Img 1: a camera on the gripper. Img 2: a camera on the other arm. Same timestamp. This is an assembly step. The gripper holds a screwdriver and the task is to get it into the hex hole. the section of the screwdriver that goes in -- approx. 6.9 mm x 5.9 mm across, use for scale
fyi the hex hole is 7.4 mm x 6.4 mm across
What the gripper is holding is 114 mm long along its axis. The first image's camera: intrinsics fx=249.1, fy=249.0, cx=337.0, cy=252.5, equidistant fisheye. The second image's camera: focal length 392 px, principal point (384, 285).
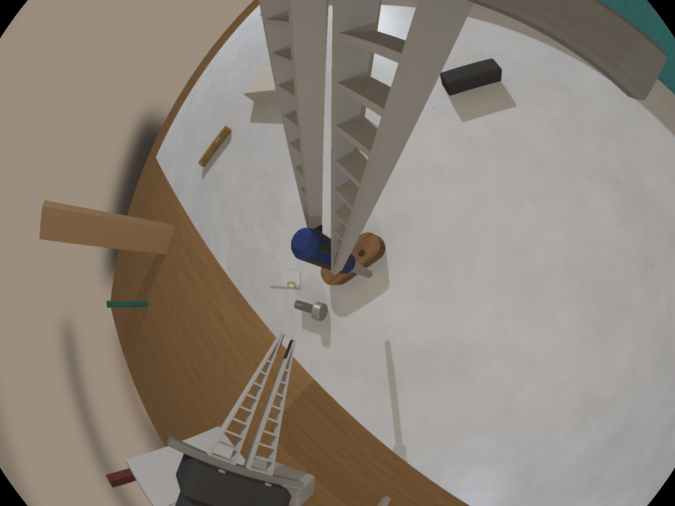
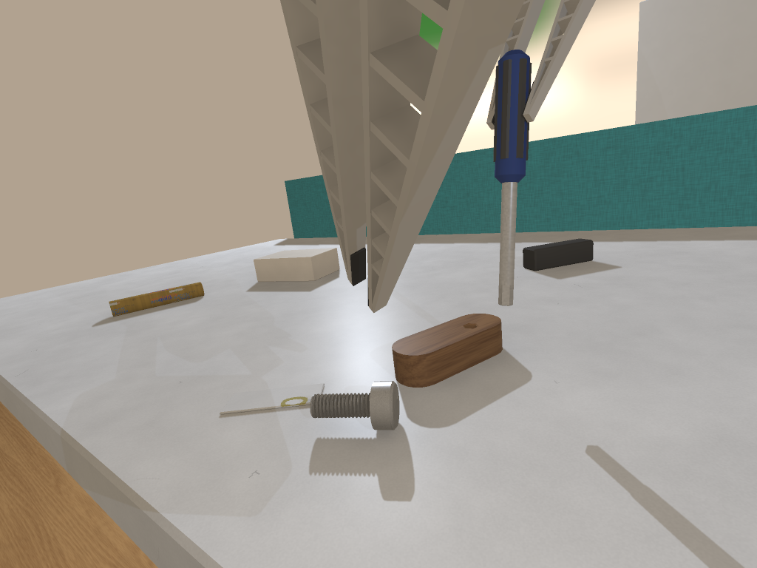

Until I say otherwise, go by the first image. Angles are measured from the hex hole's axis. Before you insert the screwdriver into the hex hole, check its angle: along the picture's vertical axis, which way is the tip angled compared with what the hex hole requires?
Down
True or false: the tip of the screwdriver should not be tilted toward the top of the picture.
False
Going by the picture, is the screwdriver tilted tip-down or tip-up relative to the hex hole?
tip-down
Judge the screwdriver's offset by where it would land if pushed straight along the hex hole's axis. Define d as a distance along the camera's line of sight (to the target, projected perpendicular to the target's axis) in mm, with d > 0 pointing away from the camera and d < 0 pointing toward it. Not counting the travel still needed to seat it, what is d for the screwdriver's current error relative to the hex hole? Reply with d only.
-16.3
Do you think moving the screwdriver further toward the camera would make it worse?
Yes
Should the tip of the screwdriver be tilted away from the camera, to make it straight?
No
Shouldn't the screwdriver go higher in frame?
Yes
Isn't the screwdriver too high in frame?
No
